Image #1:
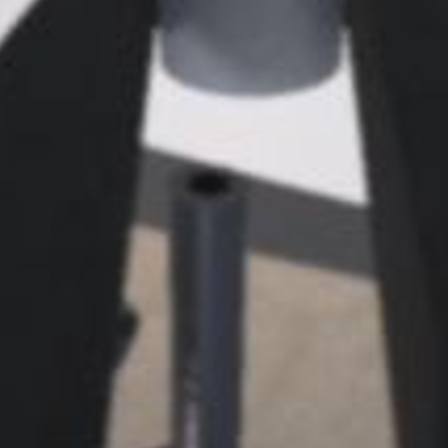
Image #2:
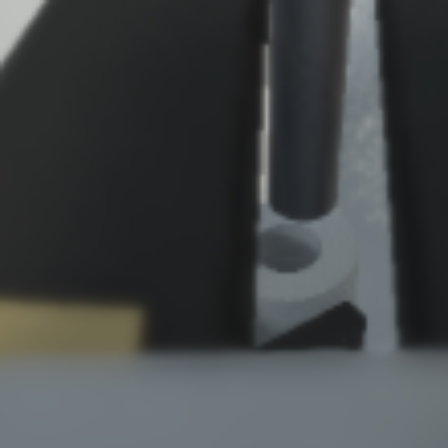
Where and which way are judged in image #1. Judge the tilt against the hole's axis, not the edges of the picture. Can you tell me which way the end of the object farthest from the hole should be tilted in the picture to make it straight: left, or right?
Right
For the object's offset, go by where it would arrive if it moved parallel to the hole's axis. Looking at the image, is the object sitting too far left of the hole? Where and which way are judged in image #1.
Yes
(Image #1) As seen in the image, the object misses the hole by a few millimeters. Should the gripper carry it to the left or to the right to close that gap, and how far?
To the right, 5.6 mm
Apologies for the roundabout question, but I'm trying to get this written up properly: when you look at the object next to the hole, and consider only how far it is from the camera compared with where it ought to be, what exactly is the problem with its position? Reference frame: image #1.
It's too close to the camera
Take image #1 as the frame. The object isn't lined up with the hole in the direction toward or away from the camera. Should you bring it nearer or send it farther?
Farther
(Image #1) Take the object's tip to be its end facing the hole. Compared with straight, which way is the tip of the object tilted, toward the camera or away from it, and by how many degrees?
Toward the camera, 2.5°
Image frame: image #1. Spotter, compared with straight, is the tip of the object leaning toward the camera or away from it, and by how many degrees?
Toward the camera, 2.5°
